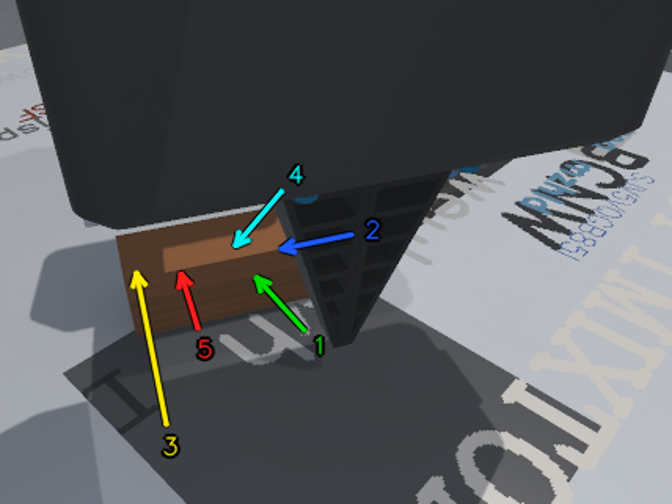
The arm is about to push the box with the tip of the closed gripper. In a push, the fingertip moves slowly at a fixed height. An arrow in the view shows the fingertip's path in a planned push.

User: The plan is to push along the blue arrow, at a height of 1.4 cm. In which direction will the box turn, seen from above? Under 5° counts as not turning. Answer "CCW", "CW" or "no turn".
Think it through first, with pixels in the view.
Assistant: The push goes from [351, 234] to [281, 248].
In the view, it goes mostly left.
The center of mass is at [220, 266]. Projected to the push's height, it's at [219, 261].
The push's line passes through the center of mass.
Pushing left, through the center of mass, slides it with almost no turn.
Answer: no turn
